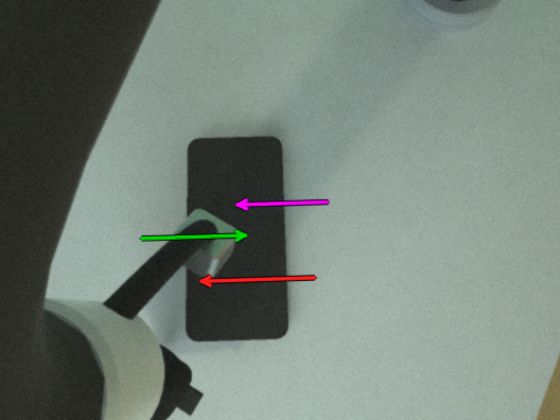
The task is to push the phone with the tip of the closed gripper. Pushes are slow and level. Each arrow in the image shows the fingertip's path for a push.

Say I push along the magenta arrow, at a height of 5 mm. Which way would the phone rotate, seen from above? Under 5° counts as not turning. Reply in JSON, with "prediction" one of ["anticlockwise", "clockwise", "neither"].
{"prediction": "anticlockwise"}
